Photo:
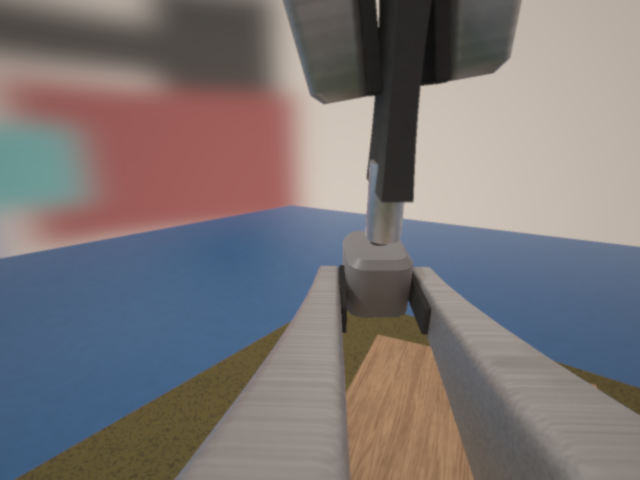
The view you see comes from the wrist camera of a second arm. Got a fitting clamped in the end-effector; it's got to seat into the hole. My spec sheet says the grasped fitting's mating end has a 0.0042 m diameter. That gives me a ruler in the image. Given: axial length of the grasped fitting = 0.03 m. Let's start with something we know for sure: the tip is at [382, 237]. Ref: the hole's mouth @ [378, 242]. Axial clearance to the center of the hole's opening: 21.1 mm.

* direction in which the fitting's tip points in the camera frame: [0.00, 0.91, 0.41]
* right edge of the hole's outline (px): [387, 243]
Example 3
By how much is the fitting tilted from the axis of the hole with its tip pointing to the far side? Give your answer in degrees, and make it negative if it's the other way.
0
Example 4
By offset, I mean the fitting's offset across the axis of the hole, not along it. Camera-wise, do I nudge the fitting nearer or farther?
farther
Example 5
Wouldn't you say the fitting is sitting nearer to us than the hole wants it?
Yes
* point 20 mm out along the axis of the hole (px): [384, 169]
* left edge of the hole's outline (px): [370, 241]
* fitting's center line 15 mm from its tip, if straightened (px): [394, 102]
